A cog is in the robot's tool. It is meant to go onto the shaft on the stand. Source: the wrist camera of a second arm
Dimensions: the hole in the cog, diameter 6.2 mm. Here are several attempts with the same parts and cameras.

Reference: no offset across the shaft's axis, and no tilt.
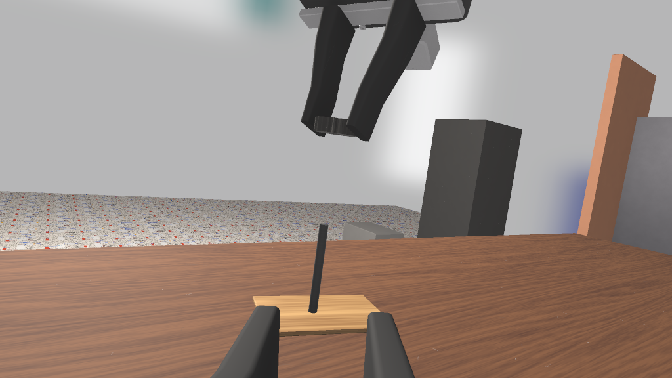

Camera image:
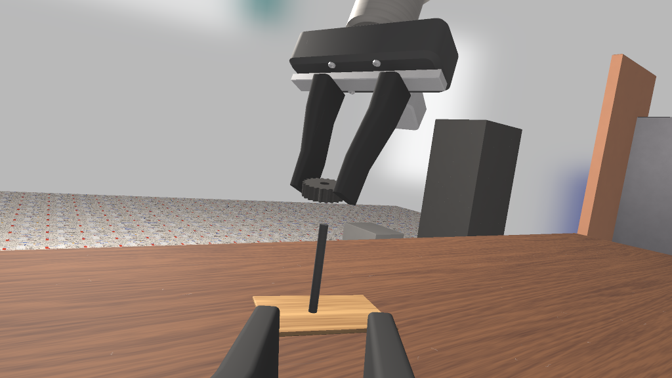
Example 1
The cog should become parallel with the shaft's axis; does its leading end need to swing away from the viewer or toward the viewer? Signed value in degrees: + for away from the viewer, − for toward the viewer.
-10
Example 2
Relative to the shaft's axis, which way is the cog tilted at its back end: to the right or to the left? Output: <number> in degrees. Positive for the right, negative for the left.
-2
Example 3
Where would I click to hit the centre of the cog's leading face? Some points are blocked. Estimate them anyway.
[323, 196]

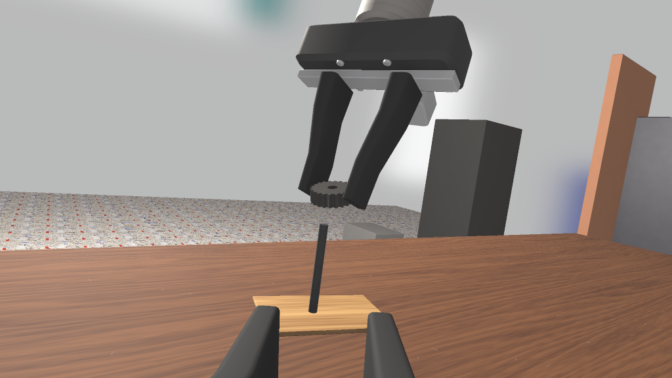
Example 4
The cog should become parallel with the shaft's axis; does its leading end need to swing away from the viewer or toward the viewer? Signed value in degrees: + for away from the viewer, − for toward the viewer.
-13
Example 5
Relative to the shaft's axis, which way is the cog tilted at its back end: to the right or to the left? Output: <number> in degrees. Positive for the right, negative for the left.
-9
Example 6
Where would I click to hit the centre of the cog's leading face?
[332, 200]

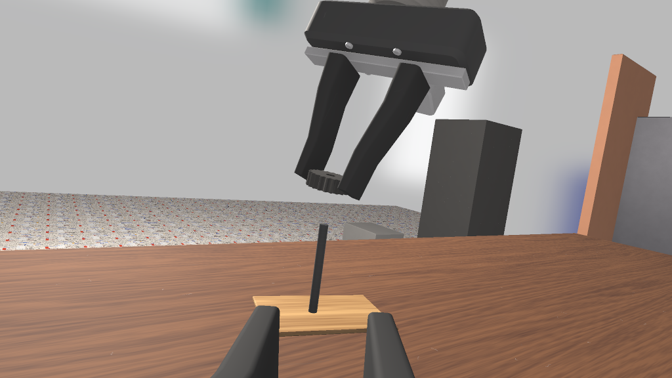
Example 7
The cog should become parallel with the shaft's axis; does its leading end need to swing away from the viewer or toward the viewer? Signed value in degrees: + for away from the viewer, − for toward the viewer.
-5
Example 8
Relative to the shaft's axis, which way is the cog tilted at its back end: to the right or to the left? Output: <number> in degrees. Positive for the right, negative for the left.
6
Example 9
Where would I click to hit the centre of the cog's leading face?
[327, 188]

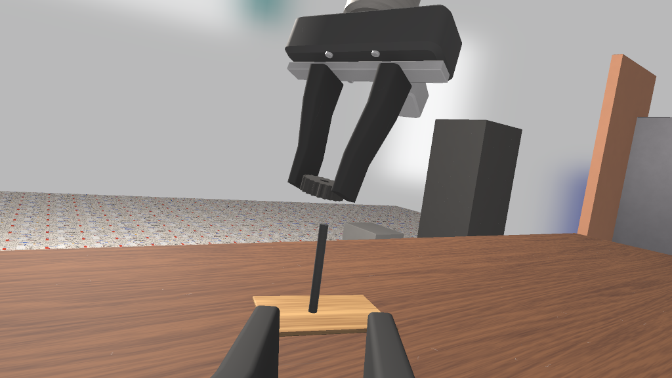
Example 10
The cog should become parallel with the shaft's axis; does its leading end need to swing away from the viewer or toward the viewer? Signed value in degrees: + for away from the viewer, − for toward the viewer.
-4
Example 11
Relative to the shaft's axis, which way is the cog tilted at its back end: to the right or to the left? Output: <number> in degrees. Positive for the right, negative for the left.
8
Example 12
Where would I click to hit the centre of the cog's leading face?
[321, 194]

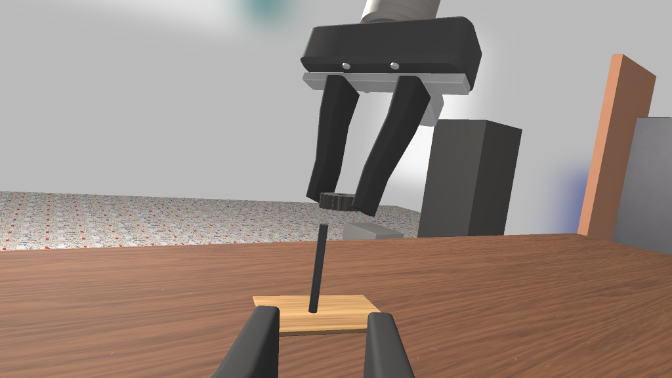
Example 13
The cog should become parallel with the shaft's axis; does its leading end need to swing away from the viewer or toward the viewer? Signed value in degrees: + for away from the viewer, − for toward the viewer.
2
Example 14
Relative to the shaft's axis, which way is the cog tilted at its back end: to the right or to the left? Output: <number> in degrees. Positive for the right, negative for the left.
-3
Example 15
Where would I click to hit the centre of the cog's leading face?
[341, 208]

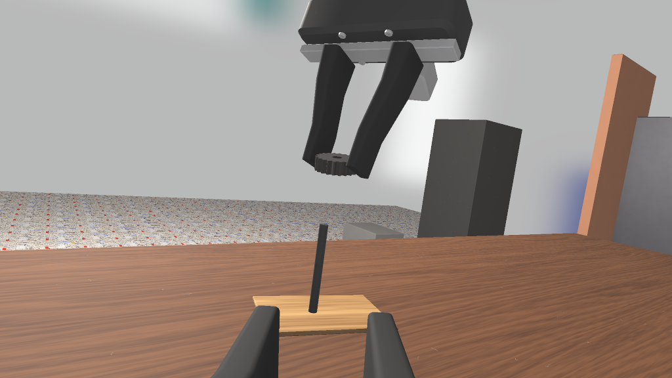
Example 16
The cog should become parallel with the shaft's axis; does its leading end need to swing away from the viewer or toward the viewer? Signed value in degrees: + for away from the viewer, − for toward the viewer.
-11
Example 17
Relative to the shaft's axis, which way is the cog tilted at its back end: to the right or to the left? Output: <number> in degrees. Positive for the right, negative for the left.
-3
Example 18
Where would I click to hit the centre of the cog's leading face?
[336, 170]

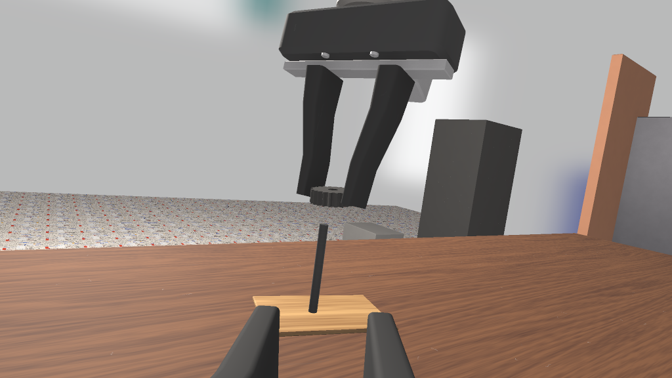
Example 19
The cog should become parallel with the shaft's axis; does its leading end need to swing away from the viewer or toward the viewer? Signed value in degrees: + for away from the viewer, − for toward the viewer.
-3
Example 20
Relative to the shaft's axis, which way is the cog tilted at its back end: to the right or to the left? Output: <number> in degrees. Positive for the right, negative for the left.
-4
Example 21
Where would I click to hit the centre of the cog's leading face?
[332, 203]
